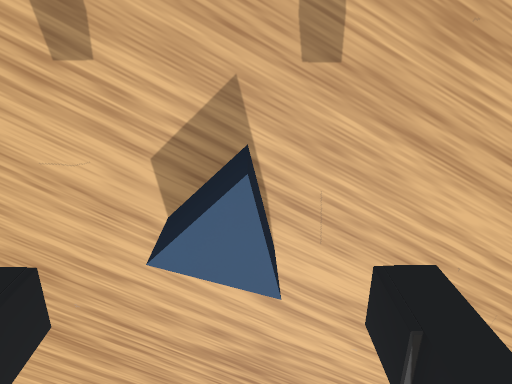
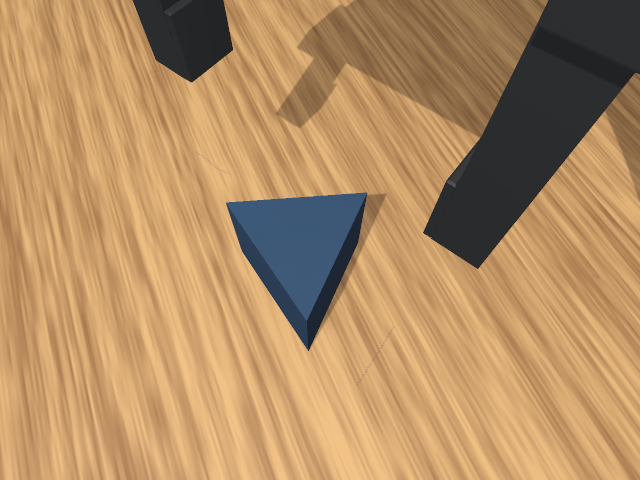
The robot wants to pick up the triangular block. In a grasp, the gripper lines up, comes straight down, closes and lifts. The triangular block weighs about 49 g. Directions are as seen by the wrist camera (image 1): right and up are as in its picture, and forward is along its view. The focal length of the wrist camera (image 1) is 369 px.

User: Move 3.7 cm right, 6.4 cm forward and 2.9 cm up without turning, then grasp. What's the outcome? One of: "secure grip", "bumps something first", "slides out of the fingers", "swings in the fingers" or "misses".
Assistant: bumps something first

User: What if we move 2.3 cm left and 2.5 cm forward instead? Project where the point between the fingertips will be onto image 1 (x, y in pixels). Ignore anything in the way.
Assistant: (146, 274)

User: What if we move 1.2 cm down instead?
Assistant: (208, 342)

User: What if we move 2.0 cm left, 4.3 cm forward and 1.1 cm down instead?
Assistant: (168, 293)

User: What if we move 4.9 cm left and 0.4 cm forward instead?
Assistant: (27, 291)

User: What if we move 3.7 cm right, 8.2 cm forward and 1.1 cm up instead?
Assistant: (308, 224)

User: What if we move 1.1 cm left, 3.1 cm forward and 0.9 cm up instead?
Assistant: (189, 244)

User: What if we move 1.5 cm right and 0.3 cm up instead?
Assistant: (269, 286)
